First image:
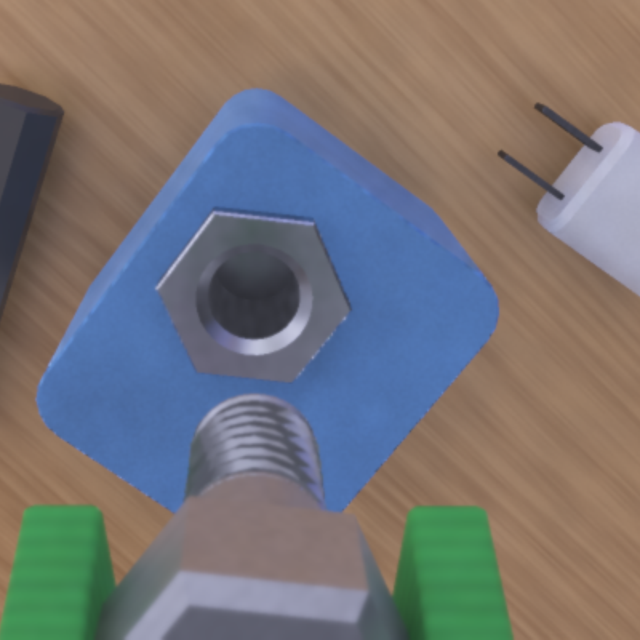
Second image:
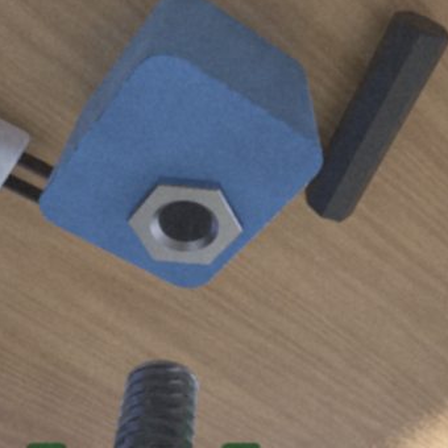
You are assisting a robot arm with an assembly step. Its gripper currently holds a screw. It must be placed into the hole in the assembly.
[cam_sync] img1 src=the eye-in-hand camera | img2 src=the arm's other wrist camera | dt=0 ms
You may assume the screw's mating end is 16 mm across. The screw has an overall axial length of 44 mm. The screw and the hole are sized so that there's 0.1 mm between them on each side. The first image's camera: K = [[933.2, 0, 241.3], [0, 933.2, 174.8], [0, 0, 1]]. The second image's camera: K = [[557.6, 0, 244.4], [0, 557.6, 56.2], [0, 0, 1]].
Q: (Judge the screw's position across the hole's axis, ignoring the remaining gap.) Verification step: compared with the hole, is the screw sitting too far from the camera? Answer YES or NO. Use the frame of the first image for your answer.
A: YES
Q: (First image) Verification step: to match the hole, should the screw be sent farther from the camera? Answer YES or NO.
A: NO
